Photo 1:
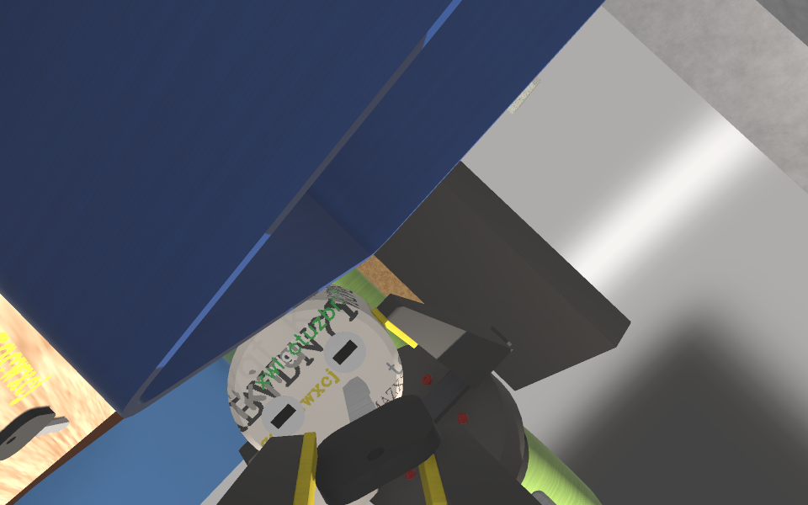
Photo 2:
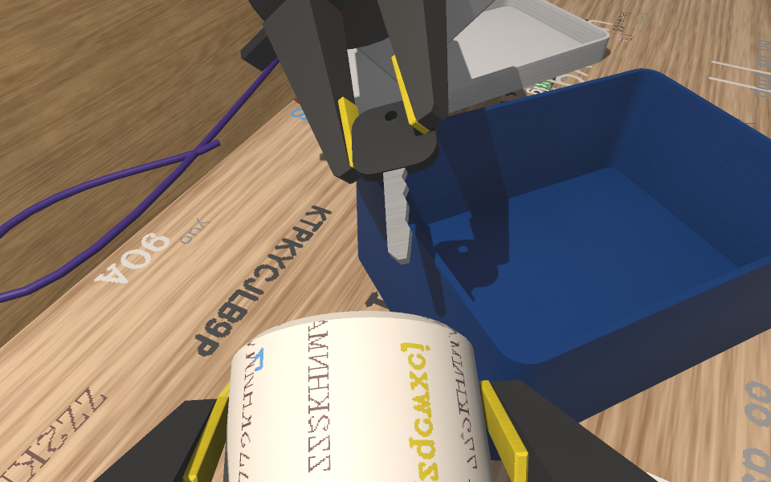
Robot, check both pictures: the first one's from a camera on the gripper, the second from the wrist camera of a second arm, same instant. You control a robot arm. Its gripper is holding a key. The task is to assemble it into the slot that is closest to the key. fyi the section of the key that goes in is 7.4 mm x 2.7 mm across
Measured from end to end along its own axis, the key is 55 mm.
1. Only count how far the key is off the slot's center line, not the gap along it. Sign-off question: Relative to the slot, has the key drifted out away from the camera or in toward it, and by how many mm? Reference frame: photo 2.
In toward the camera, 2.1 mm
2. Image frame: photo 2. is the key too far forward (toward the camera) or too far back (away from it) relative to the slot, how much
too far forward, 2.1 mm
